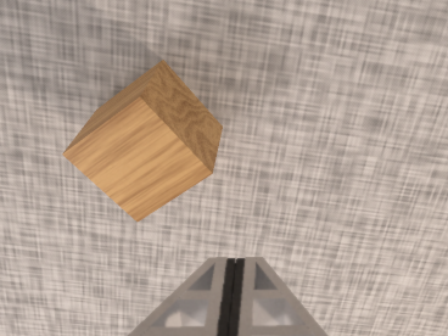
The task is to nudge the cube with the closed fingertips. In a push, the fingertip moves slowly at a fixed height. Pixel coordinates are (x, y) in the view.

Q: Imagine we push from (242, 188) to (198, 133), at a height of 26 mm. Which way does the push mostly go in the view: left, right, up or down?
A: up

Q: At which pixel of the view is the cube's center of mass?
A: (150, 139)

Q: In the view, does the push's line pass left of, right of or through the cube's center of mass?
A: Right of it

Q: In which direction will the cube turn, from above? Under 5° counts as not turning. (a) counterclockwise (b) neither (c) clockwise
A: a
